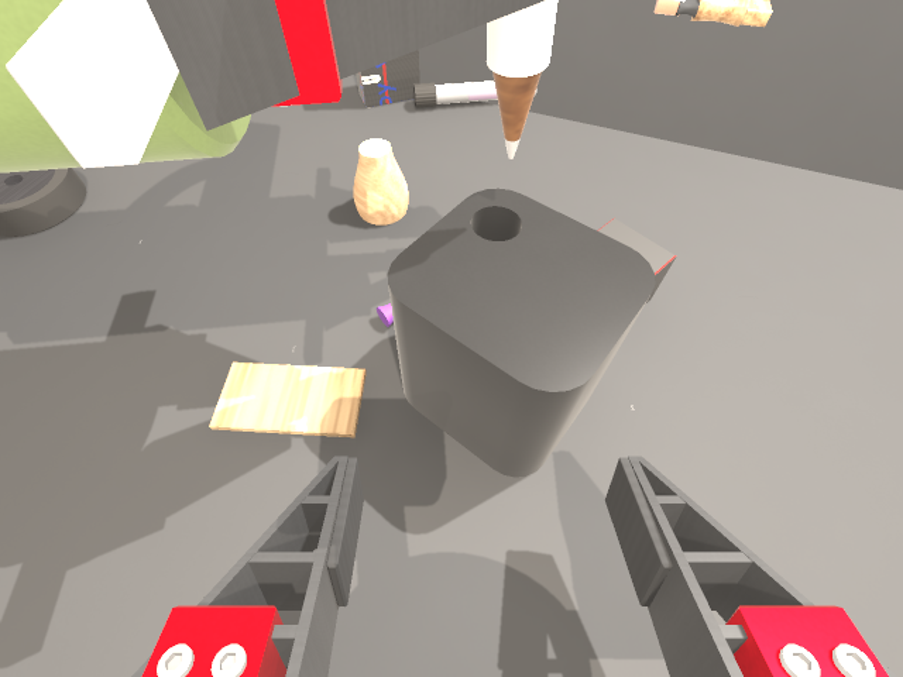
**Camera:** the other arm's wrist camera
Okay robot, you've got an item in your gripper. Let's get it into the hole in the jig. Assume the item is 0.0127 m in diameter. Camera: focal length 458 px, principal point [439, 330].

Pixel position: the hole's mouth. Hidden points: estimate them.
[496, 223]
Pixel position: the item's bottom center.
[510, 157]
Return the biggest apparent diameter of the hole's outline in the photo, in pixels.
51
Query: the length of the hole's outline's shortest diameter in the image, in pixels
35
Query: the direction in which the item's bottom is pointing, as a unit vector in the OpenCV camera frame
[0.07, 0.52, 0.85]
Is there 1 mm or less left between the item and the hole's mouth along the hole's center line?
No
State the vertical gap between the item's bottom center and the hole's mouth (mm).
19.5
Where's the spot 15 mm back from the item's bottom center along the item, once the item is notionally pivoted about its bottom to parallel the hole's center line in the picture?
[519, 97]
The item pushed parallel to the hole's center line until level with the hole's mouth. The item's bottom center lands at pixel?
[502, 218]
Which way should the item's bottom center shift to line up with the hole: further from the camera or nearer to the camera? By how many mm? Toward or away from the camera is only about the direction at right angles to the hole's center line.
2.2 mm nearer
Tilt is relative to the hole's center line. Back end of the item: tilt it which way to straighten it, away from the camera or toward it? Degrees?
Away from the camera, 4°
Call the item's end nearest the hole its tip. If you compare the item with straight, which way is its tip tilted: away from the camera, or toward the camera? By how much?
Away from the camera, 4 degrees
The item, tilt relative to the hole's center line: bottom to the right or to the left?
Right
